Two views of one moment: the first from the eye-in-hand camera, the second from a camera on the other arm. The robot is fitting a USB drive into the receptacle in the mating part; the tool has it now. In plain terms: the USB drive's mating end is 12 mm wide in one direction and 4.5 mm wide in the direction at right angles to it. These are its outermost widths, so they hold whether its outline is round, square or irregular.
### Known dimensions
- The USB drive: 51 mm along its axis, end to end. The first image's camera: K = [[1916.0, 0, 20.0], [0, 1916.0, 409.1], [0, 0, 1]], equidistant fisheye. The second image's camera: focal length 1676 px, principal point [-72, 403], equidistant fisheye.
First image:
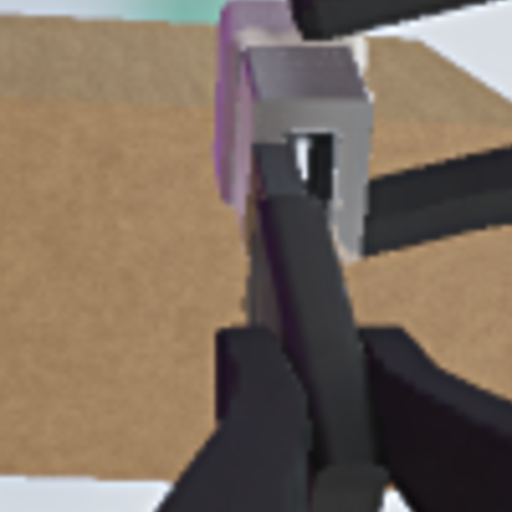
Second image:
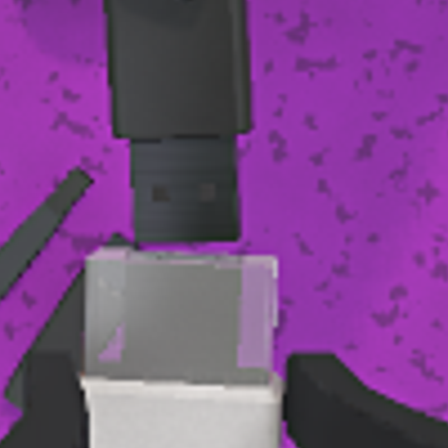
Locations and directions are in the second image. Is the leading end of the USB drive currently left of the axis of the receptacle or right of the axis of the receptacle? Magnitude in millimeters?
0.4 mm right

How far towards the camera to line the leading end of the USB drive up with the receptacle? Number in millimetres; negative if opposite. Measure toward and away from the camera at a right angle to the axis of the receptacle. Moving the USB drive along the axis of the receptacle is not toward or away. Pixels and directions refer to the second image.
4.7

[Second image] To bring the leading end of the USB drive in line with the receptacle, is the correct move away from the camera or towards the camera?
Towards

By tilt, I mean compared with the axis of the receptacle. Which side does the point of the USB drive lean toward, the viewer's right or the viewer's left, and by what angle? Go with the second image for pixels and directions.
The viewer's right, 5°

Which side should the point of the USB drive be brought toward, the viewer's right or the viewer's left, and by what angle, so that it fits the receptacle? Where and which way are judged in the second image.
The viewer's left, 5°

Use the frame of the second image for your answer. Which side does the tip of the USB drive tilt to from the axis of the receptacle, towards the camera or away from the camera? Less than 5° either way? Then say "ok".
ok

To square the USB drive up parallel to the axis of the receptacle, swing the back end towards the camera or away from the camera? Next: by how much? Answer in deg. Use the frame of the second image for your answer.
1° away
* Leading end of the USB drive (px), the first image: [267, 189]
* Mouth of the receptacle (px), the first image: [308, 183]
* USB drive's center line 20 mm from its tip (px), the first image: [294, 303]
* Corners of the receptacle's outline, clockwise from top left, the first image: [288, 131], [337, 131], [328, 233], [281, 233]
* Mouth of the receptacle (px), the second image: [184, 257]
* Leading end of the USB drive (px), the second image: [188, 241]
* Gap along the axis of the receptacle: 1.4 mm
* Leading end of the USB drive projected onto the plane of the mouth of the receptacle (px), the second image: [188, 253]
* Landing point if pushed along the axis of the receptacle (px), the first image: [266, 182]

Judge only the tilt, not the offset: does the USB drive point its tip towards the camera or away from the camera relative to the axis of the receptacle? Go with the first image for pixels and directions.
Towards

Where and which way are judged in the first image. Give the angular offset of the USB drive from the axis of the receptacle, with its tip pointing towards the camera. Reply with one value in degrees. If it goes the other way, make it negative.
5
